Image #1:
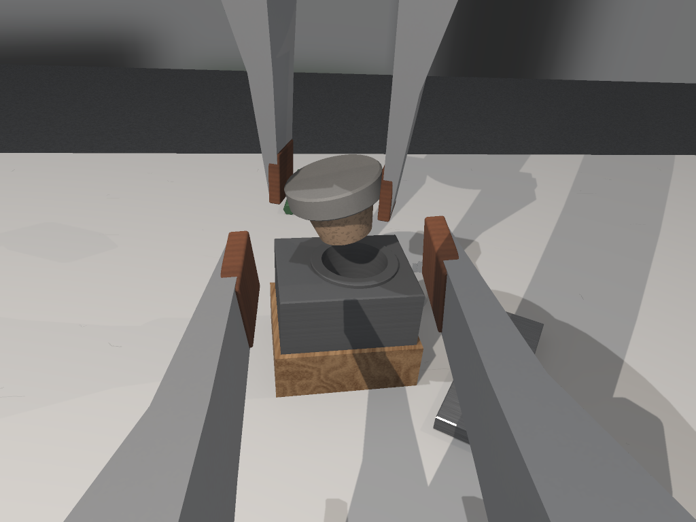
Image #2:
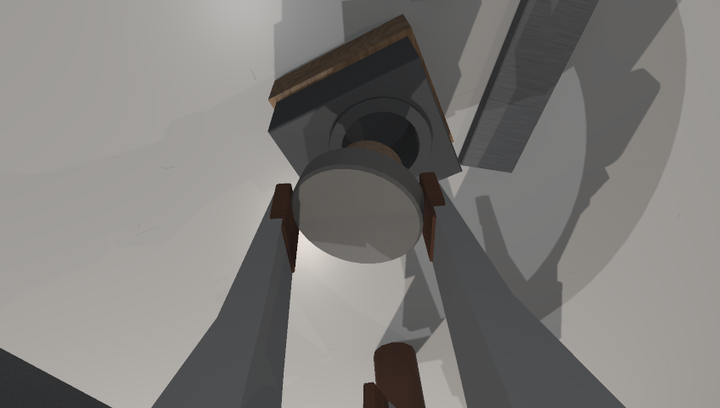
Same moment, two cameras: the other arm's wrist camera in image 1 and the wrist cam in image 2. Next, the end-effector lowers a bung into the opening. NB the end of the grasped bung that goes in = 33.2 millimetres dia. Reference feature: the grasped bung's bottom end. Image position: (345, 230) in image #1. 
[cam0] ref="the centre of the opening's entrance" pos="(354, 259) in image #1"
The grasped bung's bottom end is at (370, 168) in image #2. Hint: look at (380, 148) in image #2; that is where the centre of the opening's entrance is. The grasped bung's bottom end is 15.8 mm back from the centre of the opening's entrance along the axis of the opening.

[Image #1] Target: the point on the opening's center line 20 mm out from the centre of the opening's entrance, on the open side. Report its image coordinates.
(357, 225)

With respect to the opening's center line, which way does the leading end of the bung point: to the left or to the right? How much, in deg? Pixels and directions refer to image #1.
right, 15 degrees

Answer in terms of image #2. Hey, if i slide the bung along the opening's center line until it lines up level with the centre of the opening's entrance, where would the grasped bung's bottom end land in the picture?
(367, 149)

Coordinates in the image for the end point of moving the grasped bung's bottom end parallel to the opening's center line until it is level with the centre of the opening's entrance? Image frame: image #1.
(344, 257)

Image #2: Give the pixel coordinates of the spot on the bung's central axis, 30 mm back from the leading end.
(355, 220)

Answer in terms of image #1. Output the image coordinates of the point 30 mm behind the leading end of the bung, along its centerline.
(332, 175)

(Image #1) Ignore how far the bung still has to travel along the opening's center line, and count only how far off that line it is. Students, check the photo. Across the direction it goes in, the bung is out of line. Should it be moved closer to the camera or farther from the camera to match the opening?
Closer

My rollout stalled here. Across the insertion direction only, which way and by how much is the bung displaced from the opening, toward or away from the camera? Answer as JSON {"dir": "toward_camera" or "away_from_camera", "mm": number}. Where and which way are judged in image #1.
{"dir": "away_from_camera", "mm": 1.1}

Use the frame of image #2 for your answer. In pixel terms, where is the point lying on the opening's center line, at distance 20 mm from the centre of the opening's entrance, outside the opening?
(385, 173)

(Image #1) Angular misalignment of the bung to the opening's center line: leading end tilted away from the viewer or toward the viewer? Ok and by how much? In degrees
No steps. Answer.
away, 2 degrees

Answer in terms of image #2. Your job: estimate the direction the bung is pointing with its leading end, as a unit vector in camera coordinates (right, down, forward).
[0.19, -0.66, 0.72]
